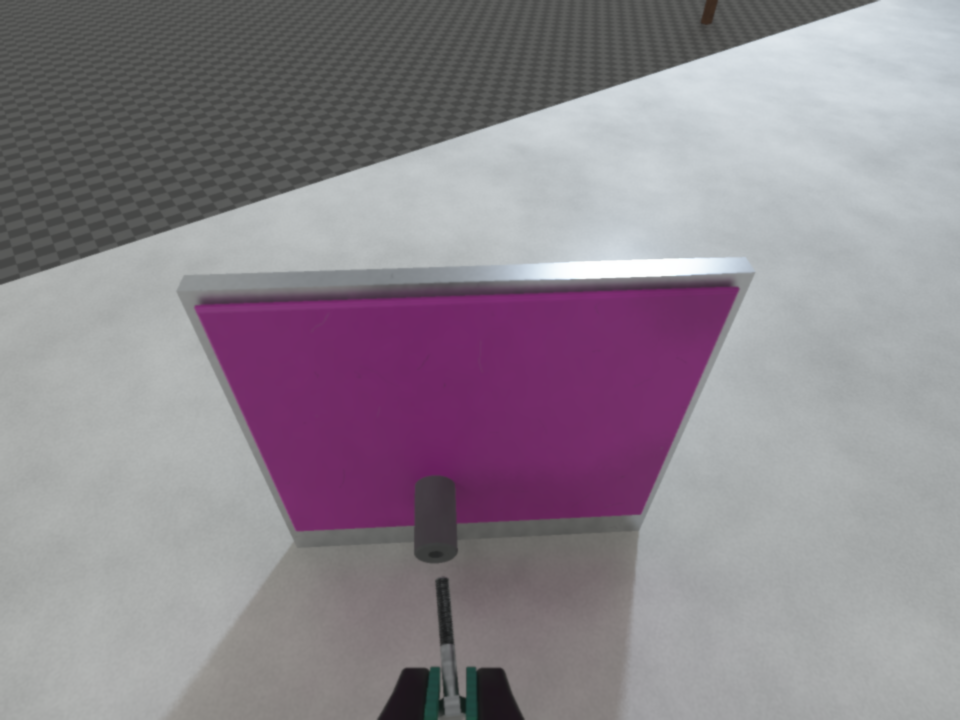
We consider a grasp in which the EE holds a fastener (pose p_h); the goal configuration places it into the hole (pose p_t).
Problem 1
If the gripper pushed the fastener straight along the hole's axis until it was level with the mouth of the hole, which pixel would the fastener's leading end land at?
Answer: (441, 558)

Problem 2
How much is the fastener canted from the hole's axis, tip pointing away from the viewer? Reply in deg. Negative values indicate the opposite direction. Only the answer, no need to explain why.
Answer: 0

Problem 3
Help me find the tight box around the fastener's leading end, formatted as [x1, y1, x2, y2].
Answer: [434, 576, 449, 582]

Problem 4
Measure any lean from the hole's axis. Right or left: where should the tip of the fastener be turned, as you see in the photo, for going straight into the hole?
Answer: right

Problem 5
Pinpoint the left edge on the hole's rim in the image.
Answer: (428, 554)

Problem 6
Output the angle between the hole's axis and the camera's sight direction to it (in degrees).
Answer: 65

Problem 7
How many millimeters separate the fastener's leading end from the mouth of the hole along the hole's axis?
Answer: 4.5 mm

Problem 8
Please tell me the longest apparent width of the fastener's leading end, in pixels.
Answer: 14

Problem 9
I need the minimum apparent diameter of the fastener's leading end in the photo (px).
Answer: 6

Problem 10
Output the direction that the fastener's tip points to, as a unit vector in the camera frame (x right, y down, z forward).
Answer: [-0.11, -0.71, 0.70]

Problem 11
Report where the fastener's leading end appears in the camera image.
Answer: (442, 579)

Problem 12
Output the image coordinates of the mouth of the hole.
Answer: (435, 554)

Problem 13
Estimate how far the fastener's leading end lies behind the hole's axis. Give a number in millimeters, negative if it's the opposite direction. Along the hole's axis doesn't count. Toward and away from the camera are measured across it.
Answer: 2.0

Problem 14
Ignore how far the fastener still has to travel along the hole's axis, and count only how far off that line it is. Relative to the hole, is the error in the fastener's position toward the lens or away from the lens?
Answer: Away from the lens

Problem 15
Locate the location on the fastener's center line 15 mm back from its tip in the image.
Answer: (448, 657)
